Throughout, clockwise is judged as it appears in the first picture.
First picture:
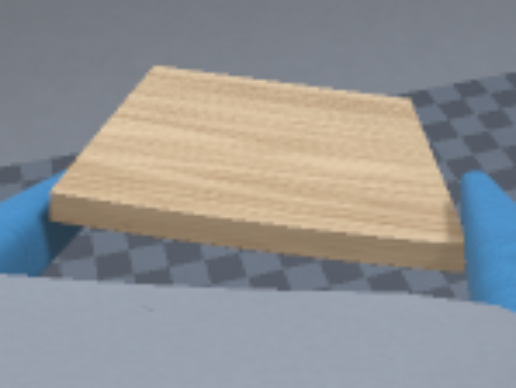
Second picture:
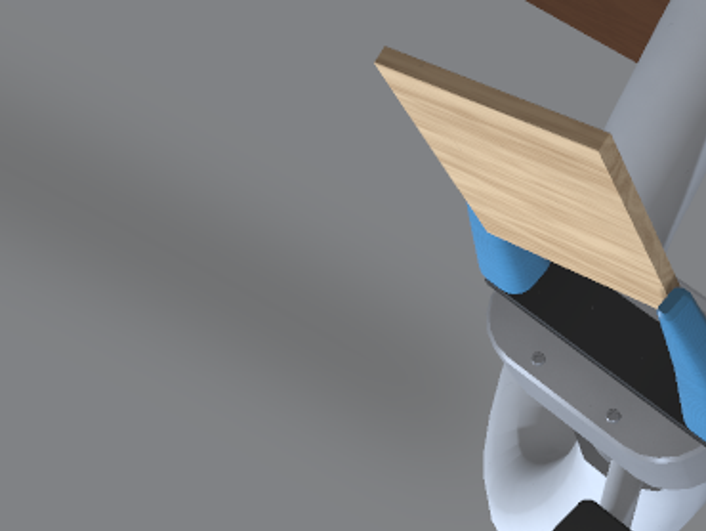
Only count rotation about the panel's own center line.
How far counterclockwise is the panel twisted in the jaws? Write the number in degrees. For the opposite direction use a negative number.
-9
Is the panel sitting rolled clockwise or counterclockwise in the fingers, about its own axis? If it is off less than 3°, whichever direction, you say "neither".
Clockwise
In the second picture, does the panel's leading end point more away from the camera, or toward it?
Toward
